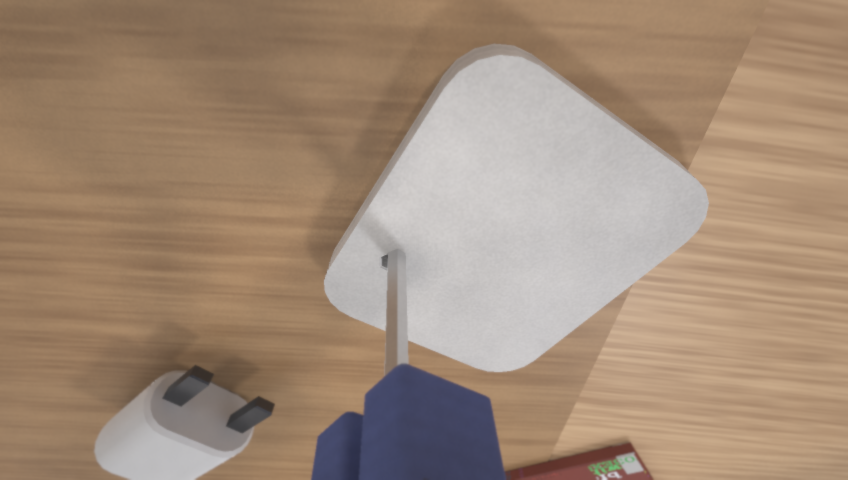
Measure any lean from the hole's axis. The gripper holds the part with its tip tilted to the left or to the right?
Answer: The tip is tilted to the left.
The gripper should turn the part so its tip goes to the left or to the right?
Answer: So the tip goes to the right.
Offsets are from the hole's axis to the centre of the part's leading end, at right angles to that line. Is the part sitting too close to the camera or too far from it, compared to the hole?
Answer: Too close
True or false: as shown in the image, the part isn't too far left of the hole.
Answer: True
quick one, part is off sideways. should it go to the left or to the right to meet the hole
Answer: to the left
